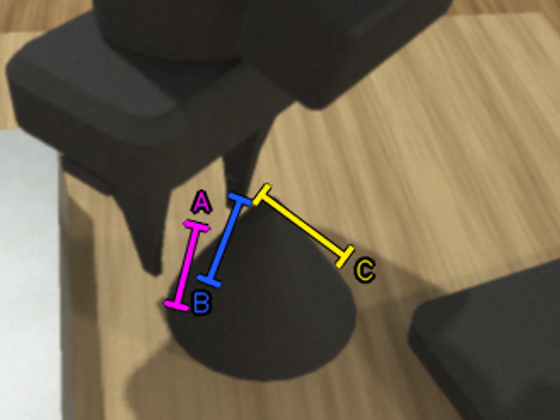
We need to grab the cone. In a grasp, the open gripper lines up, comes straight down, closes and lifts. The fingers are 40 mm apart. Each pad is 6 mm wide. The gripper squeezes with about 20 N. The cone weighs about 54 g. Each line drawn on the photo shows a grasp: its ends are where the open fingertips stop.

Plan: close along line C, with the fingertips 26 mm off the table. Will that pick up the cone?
No.
